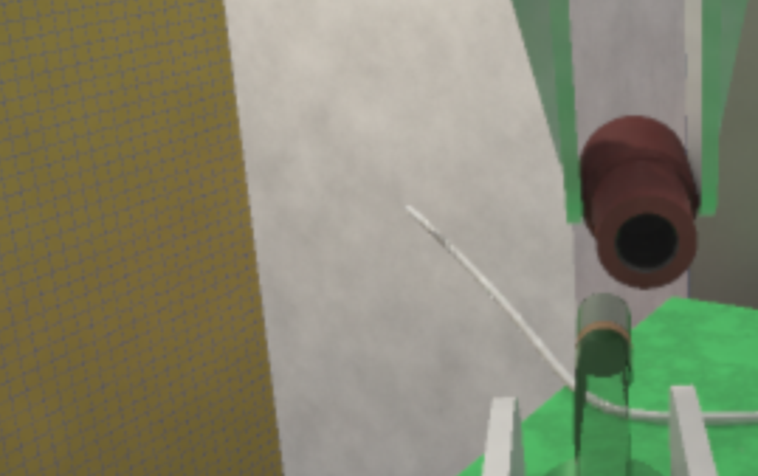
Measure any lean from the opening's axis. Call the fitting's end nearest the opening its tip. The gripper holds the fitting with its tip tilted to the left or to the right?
The tip is tilted to the right.

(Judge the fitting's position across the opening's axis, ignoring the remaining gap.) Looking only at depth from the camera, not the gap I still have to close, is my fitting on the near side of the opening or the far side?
It's on the far side.

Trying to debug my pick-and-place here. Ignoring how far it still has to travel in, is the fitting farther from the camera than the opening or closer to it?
Farther

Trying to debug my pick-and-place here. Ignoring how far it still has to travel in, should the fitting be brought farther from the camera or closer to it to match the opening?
Closer

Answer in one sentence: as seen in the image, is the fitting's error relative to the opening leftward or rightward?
Its error is leftward.
